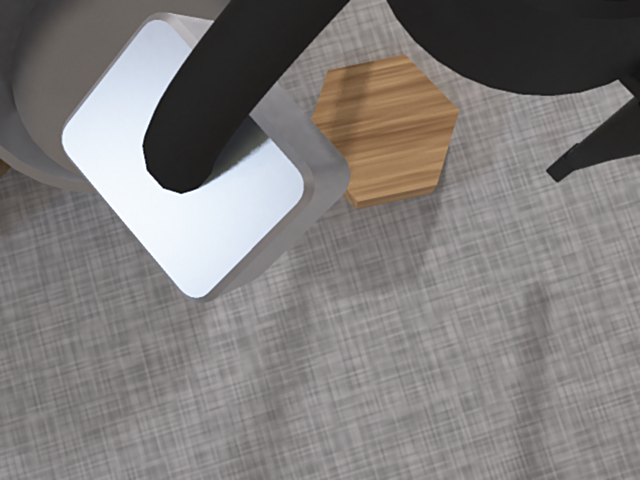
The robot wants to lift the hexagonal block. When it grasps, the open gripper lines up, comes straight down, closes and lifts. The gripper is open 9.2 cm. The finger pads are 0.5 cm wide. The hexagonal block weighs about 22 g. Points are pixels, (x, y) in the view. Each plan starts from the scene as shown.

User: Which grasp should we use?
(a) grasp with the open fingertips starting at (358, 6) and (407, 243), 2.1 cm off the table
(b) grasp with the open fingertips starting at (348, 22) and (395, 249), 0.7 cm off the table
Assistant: (b)

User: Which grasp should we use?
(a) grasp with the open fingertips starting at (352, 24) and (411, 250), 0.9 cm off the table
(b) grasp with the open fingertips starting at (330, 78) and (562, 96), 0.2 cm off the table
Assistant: (a)

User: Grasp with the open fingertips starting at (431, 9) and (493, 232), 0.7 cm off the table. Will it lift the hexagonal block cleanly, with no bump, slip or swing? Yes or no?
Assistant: No

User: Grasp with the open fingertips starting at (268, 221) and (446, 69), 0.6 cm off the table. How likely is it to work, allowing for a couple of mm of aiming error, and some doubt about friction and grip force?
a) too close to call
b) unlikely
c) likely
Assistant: c
